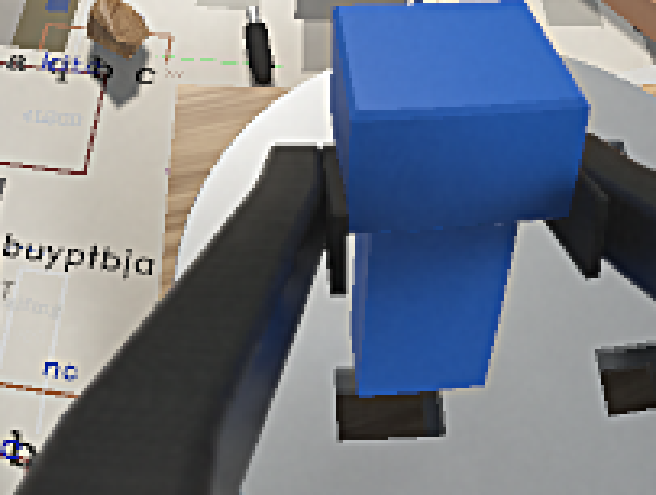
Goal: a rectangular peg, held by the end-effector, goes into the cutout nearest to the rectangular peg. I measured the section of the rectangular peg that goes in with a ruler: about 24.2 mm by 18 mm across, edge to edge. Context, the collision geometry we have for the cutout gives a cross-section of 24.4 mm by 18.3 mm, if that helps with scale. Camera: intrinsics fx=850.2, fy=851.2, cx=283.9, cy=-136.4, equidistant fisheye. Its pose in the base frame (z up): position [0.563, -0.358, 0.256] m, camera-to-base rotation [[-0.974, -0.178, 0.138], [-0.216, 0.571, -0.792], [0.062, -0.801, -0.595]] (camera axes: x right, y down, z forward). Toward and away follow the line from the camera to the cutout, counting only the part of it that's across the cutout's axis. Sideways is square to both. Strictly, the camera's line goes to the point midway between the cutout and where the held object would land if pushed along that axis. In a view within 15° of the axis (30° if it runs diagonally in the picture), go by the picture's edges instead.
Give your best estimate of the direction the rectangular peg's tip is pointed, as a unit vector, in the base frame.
[-0.14, 0.32, -0.94]

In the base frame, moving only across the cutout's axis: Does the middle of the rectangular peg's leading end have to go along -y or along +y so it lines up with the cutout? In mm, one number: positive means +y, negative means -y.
-0.1

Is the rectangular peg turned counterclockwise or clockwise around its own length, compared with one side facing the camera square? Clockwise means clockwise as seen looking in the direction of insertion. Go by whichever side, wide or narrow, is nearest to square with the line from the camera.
counterclockwise

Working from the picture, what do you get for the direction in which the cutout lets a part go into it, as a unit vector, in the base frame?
[0.00, 0.00, -1.00]

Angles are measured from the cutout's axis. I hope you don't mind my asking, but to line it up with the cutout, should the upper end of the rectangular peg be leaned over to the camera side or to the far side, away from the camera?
Camera side

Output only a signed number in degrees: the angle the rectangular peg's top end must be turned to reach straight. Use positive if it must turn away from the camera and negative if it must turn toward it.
-15.4

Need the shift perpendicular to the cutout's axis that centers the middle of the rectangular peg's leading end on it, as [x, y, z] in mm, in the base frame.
[0.0, -0.1, 0.0]

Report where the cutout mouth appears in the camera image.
(389, 402)

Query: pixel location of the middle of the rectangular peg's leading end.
(415, 357)

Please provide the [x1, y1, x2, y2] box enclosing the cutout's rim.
[334, 364, 446, 440]

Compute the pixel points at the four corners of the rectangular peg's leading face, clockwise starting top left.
(350, 329), (467, 320), (484, 385), (358, 396)

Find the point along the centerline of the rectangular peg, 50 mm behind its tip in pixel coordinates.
(439, 162)

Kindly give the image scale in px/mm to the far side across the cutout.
4.0

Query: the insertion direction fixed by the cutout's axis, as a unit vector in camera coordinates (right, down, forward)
[-0.06, 0.80, 0.59]

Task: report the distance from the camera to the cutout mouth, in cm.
20.6 cm

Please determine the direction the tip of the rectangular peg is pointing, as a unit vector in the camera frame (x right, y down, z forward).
[0.01, 0.96, 0.29]

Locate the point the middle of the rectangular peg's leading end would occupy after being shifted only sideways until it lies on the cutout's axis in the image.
(415, 357)
